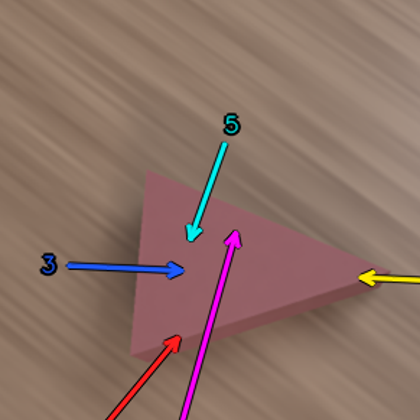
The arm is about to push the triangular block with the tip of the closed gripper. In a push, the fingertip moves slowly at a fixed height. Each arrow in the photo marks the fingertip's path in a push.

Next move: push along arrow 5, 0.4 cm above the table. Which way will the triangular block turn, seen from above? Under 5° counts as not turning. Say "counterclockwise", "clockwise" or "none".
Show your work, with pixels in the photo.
The push goes from [224, 144] to [190, 238].
In the photo, it goes mostly down.
The center of mass is at [226, 272]. Projected to the push's height, it's at [228, 277].
The push's line passes left of the center of mass.
Pushing down, left of the center of mass, turns it counterclockwise.
Answer: counterclockwise
